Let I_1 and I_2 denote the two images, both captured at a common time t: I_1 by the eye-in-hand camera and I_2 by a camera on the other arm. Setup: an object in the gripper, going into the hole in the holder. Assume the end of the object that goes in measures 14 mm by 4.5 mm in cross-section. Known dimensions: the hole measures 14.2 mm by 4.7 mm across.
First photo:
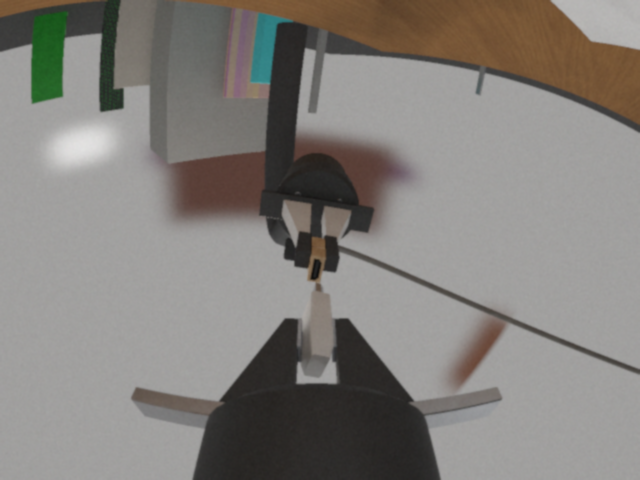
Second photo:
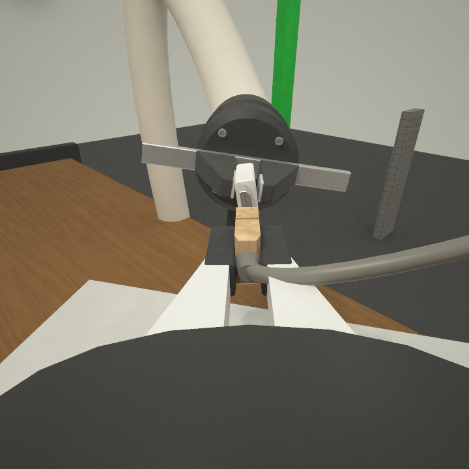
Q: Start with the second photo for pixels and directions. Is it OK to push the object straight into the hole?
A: Not yet. Turn the object 6° anticlockwise, as seen from its back end. Then slide it straight in.
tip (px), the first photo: (316, 294)
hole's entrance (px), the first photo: (316, 270)
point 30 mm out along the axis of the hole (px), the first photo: (316, 305)
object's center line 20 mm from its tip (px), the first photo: (316, 322)
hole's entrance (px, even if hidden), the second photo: (247, 228)
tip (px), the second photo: (247, 206)
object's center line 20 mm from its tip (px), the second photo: (246, 191)
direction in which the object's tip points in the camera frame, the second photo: [-0.03, 0.44, -0.90]
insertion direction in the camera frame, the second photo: [-0.03, 0.44, -0.90]
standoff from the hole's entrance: 22 mm
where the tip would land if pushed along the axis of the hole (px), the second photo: (247, 228)
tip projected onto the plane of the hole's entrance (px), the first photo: (316, 270)
